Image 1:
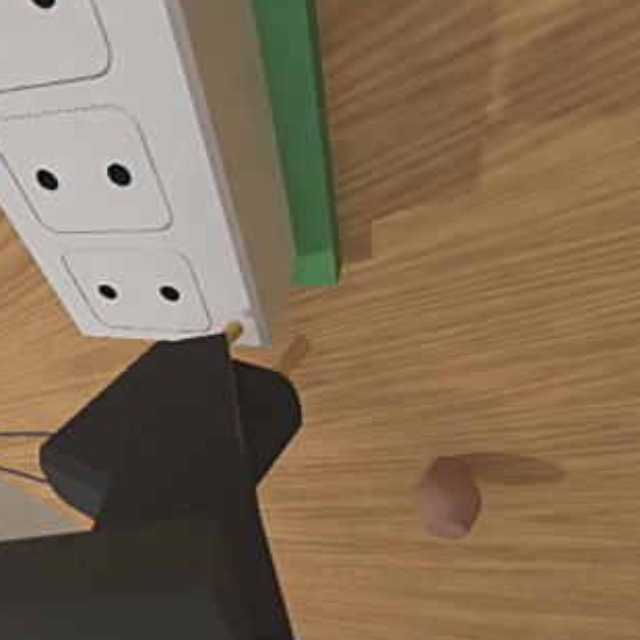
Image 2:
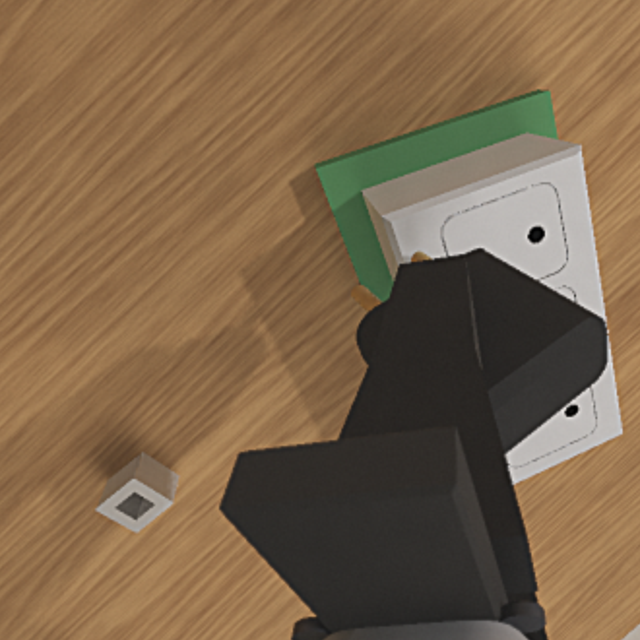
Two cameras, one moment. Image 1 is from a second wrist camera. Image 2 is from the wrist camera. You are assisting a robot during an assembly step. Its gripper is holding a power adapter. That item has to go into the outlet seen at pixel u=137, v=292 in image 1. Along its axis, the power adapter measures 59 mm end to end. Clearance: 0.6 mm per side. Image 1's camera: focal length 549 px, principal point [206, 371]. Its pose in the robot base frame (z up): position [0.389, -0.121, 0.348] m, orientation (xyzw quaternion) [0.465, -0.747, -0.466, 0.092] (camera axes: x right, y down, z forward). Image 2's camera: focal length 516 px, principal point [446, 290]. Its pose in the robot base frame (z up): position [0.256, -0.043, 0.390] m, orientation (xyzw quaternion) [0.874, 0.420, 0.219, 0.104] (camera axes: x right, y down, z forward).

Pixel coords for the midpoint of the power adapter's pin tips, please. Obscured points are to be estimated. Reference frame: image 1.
[269, 333]

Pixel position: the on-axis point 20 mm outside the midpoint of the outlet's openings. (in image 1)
[108, 349]

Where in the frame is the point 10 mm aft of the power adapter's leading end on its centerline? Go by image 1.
[248, 357]

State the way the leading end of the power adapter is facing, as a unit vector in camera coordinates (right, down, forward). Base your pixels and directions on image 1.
[0.58, -0.59, 0.56]

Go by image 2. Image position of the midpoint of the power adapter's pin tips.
[388, 274]

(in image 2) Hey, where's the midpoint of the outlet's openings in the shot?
[507, 245]

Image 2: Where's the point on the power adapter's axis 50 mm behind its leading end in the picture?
[512, 372]

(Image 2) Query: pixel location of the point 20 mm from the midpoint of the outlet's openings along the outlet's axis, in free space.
[538, 267]

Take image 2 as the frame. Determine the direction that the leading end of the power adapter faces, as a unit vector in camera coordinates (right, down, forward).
[-0.58, -0.42, 0.70]

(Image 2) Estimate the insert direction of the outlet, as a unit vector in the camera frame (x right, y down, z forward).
[-0.30, -0.37, 0.88]

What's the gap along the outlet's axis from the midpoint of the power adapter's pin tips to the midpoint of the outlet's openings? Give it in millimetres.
6 mm

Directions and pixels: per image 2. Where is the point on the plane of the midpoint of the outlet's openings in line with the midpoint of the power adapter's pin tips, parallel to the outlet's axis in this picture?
[384, 267]

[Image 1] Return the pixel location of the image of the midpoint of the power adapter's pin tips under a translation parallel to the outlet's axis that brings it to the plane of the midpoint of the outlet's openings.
[275, 317]

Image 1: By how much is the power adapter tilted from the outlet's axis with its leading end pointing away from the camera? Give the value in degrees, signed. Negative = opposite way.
2

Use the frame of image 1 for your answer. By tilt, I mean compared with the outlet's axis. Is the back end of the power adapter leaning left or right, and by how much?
Left, 19°

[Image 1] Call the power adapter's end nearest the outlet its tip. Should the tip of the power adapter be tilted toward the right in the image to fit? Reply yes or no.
no

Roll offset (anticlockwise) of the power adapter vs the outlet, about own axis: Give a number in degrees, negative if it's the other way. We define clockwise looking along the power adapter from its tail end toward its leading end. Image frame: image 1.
2

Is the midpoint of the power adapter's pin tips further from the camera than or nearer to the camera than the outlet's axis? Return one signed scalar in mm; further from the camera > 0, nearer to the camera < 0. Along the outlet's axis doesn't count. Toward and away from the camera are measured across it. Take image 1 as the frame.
-12

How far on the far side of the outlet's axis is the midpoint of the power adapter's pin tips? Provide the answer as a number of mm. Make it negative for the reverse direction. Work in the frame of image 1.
-12

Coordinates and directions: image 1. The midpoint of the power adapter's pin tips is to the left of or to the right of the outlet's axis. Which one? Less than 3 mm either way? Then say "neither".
right

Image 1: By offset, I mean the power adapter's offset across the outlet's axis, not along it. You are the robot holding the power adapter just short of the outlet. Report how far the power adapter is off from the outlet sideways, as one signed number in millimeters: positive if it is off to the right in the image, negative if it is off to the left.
+35 mm
